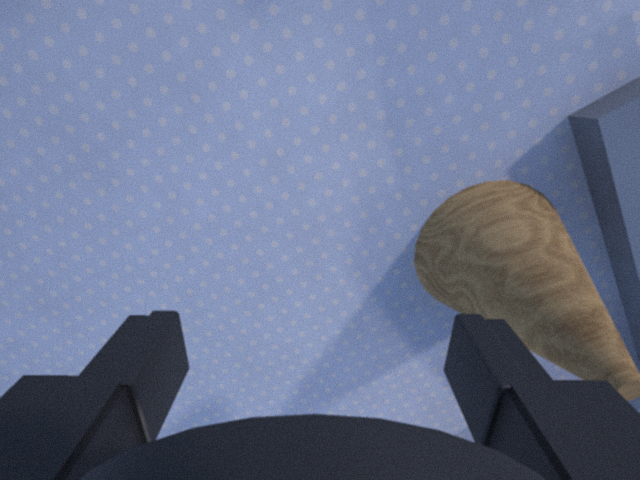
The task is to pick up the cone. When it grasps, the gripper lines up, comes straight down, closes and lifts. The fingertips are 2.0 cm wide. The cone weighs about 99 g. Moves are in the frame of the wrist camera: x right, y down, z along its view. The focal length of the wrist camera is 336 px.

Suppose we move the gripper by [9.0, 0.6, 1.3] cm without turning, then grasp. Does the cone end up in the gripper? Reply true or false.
true

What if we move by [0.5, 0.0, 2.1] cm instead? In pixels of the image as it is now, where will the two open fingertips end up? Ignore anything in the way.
[222, 323] and [441, 326]

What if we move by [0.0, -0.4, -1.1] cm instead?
[169, 336] and [462, 339]

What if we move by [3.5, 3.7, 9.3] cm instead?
[308, 355] and [447, 357]

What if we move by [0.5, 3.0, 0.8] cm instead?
[209, 422] and [454, 424]
